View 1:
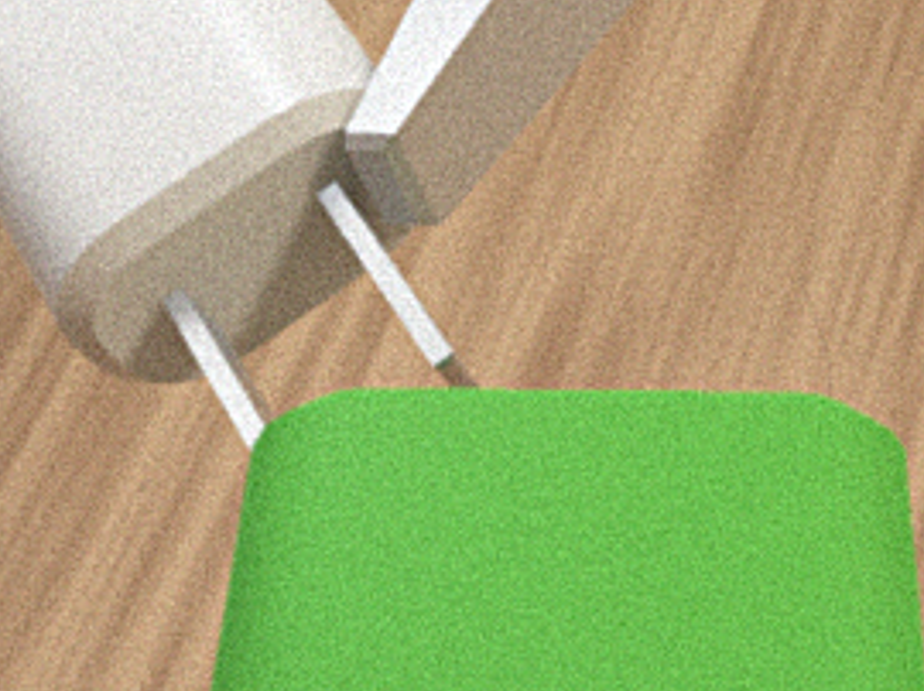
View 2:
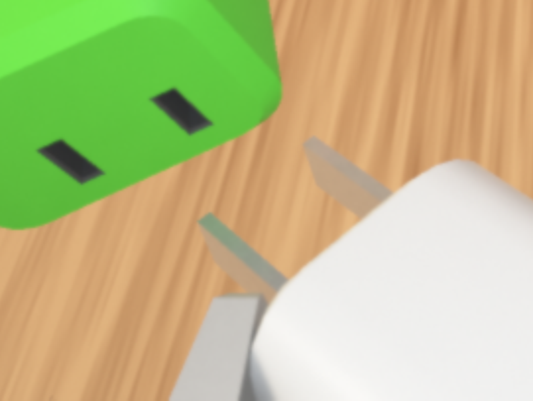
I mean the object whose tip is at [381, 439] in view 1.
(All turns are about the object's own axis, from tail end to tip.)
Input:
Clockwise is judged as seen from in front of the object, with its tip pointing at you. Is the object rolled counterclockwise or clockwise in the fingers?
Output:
clockwise
